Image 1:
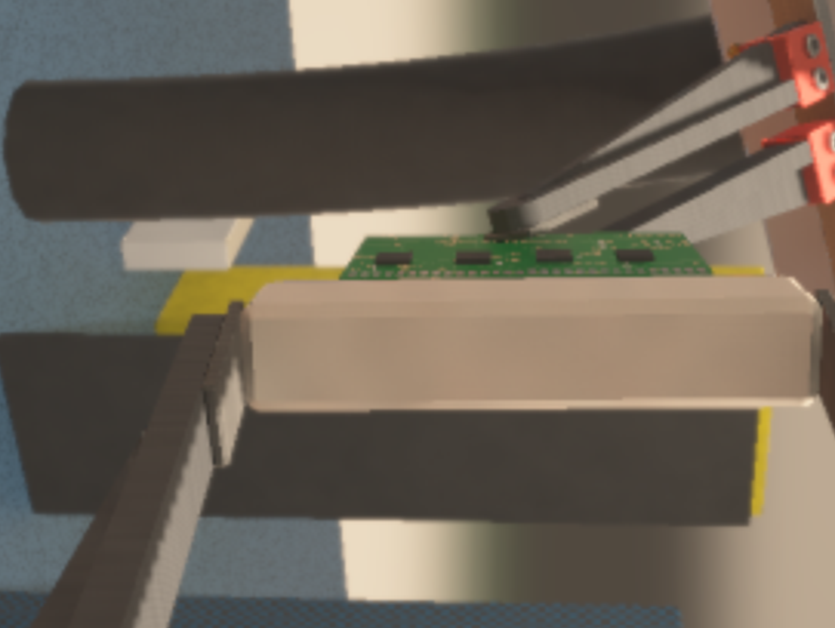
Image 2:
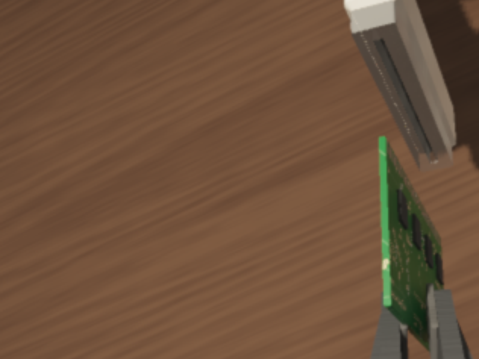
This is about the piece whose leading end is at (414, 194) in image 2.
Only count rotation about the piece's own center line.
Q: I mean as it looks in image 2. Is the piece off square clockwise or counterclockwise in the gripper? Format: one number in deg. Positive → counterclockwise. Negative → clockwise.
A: +15
